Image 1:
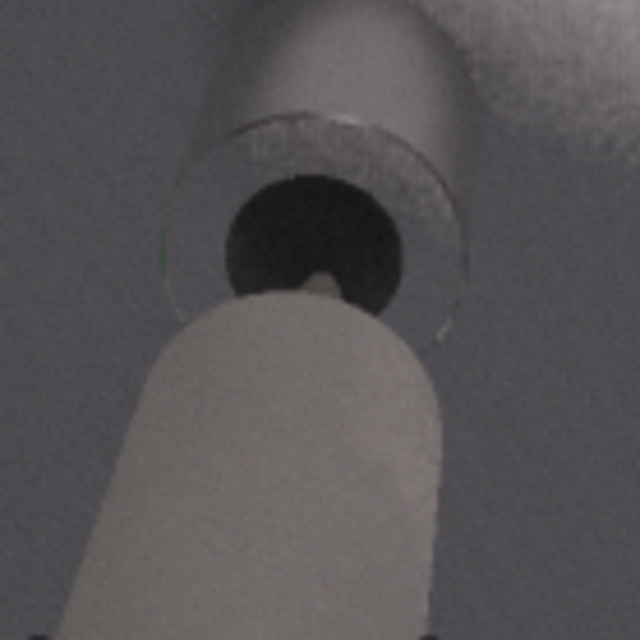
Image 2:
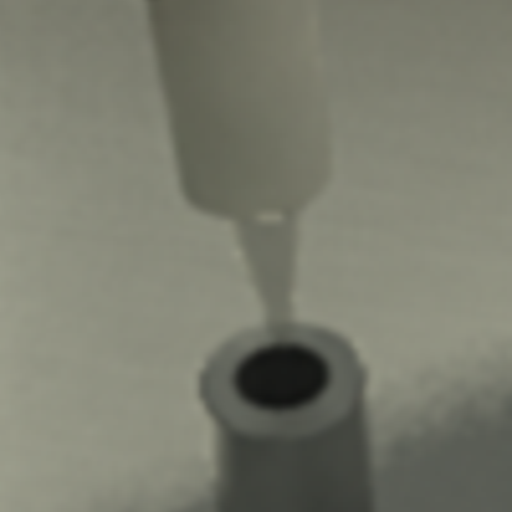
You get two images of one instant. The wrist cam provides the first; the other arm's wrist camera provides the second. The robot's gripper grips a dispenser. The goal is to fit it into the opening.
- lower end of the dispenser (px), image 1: (321, 288)
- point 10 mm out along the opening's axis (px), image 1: (302, 314)
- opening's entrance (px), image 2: (281, 376)
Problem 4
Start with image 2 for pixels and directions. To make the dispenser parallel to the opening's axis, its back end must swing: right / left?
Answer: right
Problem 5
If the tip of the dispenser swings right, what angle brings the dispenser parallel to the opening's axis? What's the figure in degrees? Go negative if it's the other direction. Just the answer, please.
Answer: -3
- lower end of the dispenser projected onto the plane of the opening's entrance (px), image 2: (286, 372)
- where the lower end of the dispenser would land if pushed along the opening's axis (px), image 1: (327, 257)
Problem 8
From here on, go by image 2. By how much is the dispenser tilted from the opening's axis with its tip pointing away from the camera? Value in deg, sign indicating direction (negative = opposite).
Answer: -4
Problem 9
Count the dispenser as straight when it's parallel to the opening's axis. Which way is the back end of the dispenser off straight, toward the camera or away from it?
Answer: Away from the camera, by 4°.
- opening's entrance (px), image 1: (314, 257)
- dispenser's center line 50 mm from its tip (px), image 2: (233, 21)
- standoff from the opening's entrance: 6 mm
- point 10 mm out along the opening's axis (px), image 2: (276, 322)
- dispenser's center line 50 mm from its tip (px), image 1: (256, 588)
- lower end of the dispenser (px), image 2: (283, 342)
